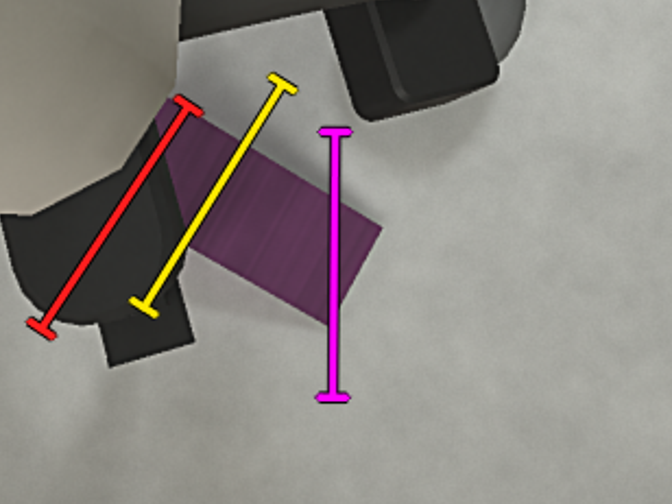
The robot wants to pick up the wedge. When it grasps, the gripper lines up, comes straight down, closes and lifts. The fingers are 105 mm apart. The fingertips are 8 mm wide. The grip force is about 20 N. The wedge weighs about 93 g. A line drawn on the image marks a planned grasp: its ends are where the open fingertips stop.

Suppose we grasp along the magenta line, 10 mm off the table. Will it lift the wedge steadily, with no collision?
No
